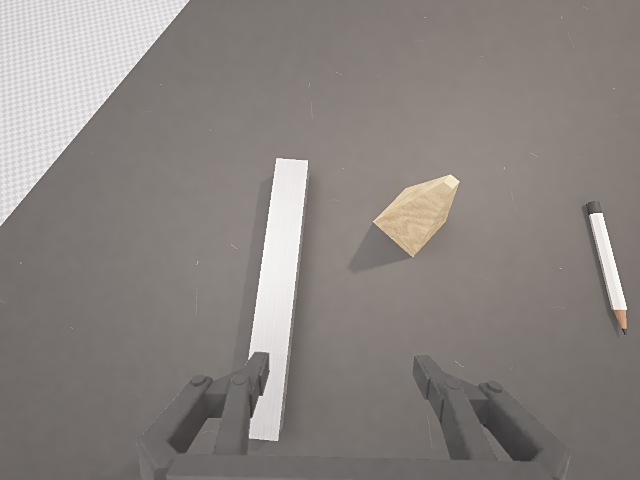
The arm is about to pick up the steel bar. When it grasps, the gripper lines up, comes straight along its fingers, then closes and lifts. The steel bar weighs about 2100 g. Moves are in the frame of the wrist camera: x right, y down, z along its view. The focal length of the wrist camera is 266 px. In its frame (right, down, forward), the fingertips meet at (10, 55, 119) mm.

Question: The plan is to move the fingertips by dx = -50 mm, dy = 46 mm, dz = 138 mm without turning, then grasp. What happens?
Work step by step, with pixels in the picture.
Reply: Open fingertips: (244, 343) and (310, 345)
Their height above the table: 10 mm
Way in: clear.
The fingers overlap it by 25 mm from their tips.
Width at the pads: 34 mm
Once gripped, the pads press on it head-on.
Weight: about 2100 g
Center of mass: (279, 283)
That's more twist than the pads can resist.
Answer: It swings in the fingers, since they grip too far from its center of mass.

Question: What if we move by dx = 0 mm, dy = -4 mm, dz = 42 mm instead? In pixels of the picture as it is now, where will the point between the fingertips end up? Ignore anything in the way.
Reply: (335, 324)

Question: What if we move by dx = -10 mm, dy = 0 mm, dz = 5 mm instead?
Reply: (318, 358)
